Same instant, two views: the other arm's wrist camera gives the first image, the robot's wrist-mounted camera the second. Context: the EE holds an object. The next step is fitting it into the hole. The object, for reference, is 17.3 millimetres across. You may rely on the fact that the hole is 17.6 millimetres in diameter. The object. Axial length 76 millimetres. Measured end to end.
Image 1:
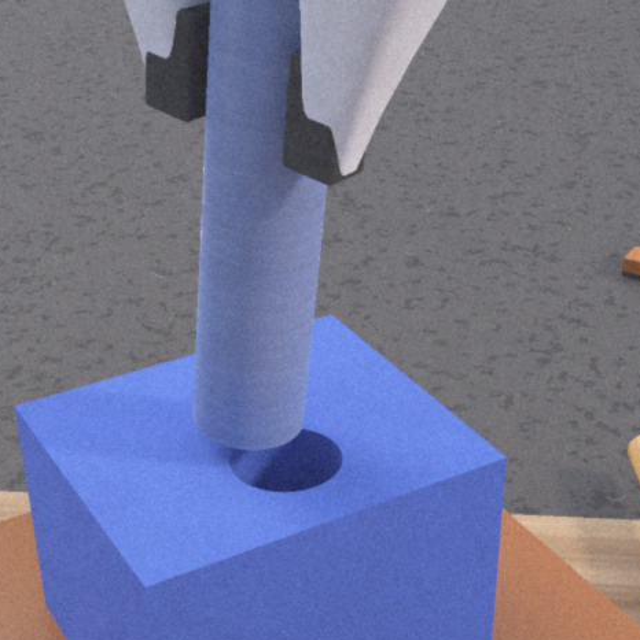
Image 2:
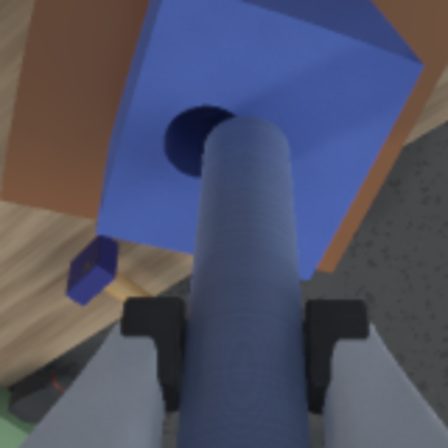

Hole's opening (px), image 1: (285, 458)
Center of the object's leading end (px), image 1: (248, 417)
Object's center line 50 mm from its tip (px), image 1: (269, 116)
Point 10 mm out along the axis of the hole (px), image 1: (284, 404)
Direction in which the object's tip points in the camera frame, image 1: [-0.08, 0.82, 0.57]
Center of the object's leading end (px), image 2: (246, 152)
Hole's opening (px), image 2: (205, 143)
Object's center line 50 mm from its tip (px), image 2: (244, 341)
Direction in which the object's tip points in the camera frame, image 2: [0.03, -0.73, 0.69]
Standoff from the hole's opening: 4.1 mm
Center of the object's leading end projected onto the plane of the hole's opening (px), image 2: (245, 143)
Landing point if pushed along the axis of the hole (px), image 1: (249, 438)

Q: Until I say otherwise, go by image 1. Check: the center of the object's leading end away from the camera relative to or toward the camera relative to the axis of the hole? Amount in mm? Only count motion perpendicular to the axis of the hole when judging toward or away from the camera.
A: Away, 5.9 mm

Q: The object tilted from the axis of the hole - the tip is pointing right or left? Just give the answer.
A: Left

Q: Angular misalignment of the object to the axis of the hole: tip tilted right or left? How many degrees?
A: Left, 6 deg

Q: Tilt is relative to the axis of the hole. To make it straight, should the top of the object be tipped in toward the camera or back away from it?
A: It should be tipped 2 degrees back away from the camera.
